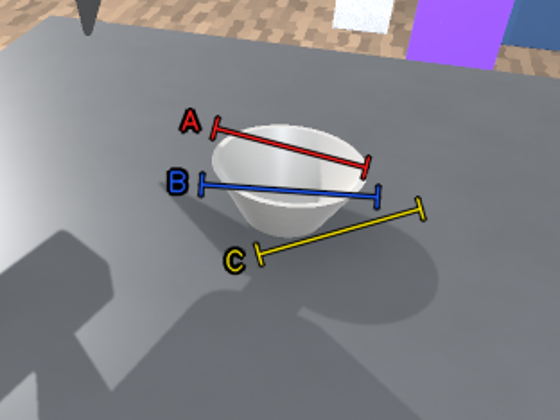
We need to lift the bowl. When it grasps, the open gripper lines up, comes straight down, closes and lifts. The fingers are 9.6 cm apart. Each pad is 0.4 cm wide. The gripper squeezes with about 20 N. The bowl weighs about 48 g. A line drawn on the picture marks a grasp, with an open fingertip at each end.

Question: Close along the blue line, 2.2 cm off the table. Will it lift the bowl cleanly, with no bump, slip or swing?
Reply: Yes
